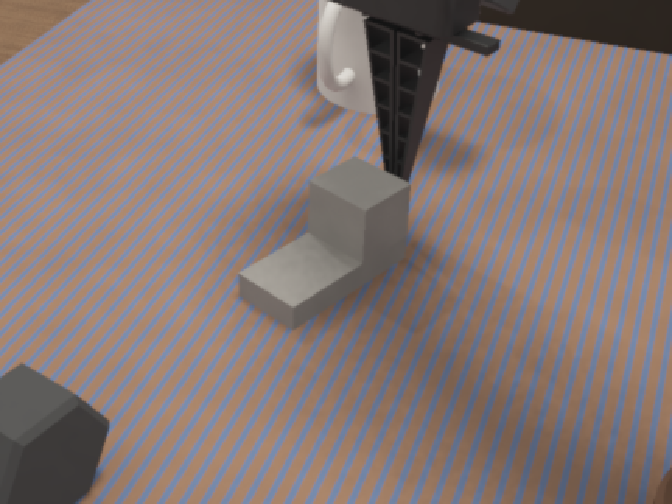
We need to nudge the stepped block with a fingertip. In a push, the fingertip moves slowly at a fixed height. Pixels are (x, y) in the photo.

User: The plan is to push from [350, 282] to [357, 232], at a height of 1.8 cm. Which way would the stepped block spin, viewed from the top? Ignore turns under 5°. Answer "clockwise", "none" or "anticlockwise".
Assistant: anticlockwise
